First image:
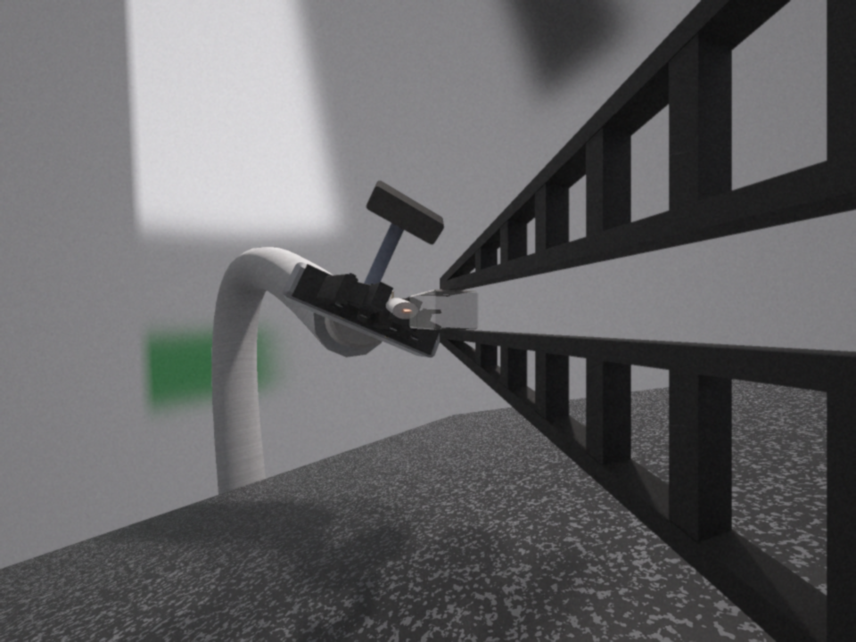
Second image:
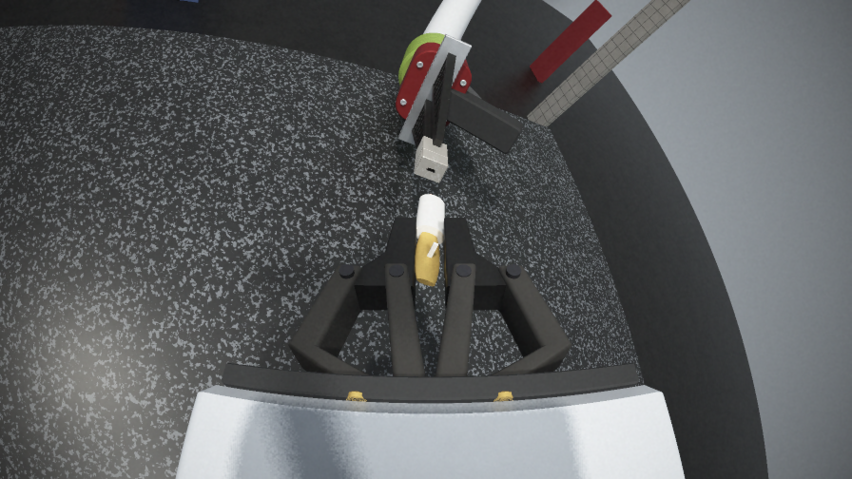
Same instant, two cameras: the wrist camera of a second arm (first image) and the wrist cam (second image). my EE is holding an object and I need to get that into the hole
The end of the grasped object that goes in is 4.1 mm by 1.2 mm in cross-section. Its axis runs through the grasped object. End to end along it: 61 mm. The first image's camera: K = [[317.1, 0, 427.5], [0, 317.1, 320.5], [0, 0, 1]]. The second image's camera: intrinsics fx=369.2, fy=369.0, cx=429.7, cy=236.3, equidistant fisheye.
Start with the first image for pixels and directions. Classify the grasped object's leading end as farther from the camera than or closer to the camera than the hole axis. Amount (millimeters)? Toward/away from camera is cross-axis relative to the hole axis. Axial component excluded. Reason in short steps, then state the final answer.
The first image: leading end at (408, 312), hole at (428, 311)
The second image: leading end at (432, 195), hole at (430, 170)
Let g be the gap along the axis, d the offset away from the first image's camera, and s the offset downward in the first image
s ≈ -0.5 mm
In the first image it looks 8.4 mm out along the axis: 0.34 g - 0.94 d - 0.01 s = 8.4
In the second image it looks 11.4 mm out along the axis: 0.5 g - 0.41 d + 0.76 s = 11.4
Solving: g = 23.1 mm, d = -0.6 mm
Answer: 0.6 mm closer
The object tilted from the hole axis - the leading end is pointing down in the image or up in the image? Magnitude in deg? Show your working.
Leading end at (408, 312)
50 mm back along its center line: (392, 302)
If it were straight, that would be at (384, 314)
The difference has a component of 11.0 px up in the image
At about 1.75 px/mm, that's 11.0 / 1.75 = 6.3 mm
Its rear end leans asin(6.3 / 50) = 7° that way, so its leading end points down in the image
Answer: 7 degrees down
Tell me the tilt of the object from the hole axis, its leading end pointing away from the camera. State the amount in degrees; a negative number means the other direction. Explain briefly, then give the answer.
Leading end at (408, 312)
50 mm back along its center line: (392, 302)
If it were straight, that would be at (384, 314)
The difference has a component of 8.8 px farther from the camera
At about 1.72 px/mm, that's 8.8 / 1.72 = 5.1 mm
Its rear end leans asin(5.1 / 50) = 6° that way, so its leading end points closer to the camera
Answer: -6
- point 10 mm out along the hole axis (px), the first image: (419, 312)
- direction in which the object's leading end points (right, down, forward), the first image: [0.25, 0.13, -0.96]
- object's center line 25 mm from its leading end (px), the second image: (430, 223)
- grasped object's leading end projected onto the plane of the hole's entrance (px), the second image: (432, 170)
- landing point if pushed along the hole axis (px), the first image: (426, 310)
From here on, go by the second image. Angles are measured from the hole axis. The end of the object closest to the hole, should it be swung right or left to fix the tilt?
It should be swung left.
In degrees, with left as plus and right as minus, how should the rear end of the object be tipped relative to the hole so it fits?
-2°
